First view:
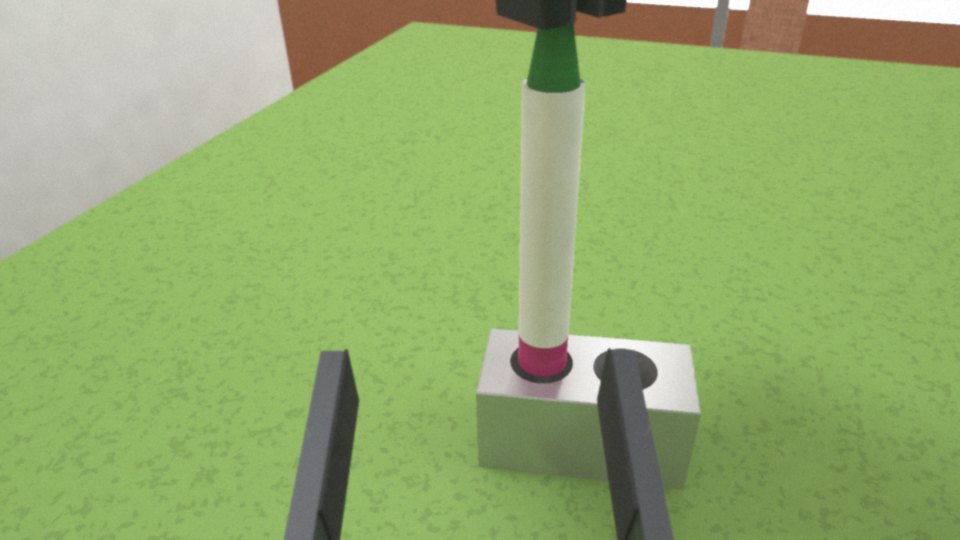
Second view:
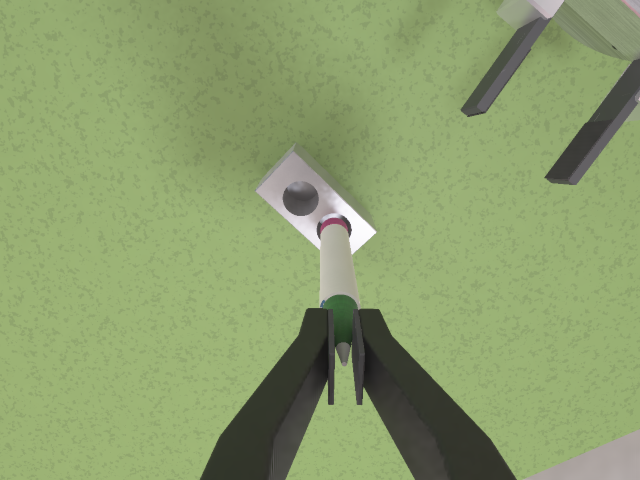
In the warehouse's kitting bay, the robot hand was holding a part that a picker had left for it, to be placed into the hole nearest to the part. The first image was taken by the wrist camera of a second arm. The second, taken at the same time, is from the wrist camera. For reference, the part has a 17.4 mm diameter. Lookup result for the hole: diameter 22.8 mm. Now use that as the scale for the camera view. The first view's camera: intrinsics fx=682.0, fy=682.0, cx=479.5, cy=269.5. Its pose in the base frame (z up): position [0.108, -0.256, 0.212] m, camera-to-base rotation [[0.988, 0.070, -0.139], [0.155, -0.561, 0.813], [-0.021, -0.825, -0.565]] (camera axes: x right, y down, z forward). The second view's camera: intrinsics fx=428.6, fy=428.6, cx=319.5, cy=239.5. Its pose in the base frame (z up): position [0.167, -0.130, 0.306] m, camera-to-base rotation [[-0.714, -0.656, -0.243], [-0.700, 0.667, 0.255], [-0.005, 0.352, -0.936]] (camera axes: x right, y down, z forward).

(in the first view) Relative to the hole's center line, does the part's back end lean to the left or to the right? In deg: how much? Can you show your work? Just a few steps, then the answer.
Leading end at (542, 361)
50 mm back along its center line: (547, 244)
If it were straight, that would be at (547, 244)
The difference has a component of 0.0 px to the left
At about 3.15 px/mm, that's 0.0 / 3.15 = 0.0 mm
Its back end leans asin(0.0 / 50) = 0° that way
Answer: 0°
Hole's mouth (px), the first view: (541, 361)
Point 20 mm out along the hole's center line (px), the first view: (543, 318)
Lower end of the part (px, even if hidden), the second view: (333, 229)
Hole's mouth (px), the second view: (334, 230)
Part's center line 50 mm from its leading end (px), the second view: (336, 260)
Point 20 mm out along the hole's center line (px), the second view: (335, 241)
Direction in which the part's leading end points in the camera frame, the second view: [0.00, -0.35, 0.94]
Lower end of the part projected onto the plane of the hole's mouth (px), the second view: (333, 229)
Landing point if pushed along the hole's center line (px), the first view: (542, 361)
